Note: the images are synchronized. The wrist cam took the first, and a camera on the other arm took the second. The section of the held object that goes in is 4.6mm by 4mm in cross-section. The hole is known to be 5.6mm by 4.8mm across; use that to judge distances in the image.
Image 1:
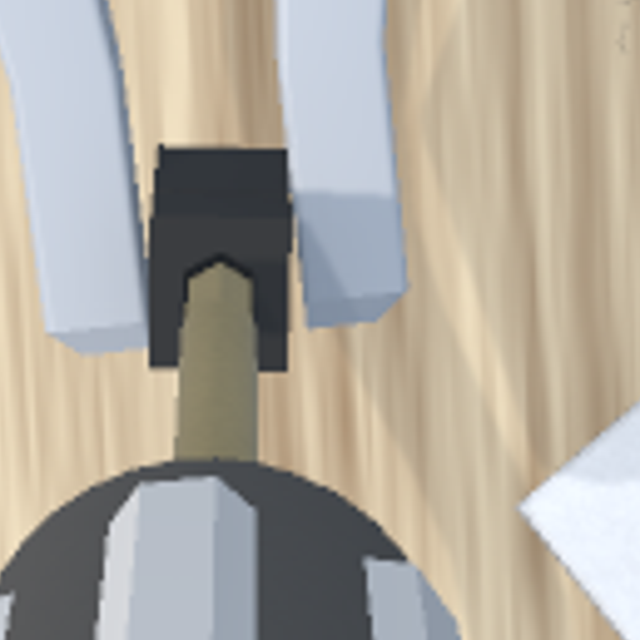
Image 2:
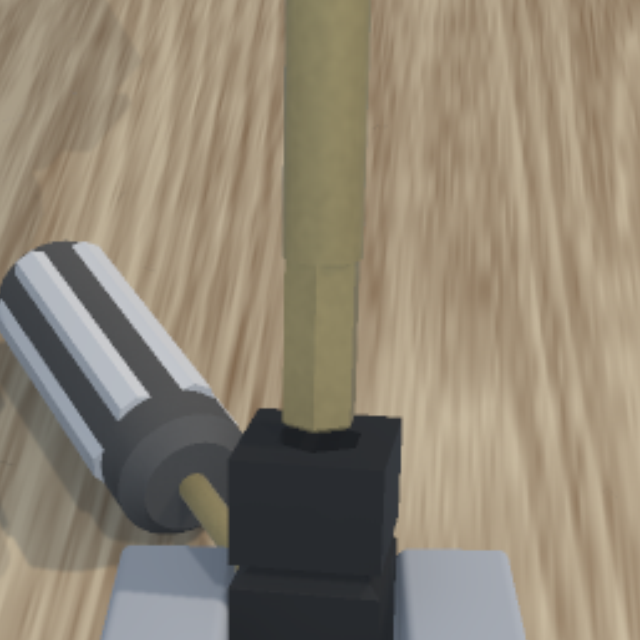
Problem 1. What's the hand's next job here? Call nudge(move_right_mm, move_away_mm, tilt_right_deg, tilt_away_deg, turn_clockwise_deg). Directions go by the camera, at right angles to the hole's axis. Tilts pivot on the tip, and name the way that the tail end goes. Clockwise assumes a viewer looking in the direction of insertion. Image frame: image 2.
nudge(0.0, 0.0, 0, 0, 0)
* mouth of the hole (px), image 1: [219, 294]
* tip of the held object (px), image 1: [219, 298]
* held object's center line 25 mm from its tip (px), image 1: [217, 401]
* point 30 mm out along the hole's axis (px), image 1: [216, 420]
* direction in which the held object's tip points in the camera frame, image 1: [-0.02, -0.48, 0.88]
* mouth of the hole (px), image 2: [318, 437]
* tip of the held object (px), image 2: [319, 422]
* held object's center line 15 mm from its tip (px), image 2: [324, 167]
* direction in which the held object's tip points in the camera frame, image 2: [-0.03, 0.91, 0.40]
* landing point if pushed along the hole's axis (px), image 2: [318, 437]
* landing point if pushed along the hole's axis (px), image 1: [219, 294]
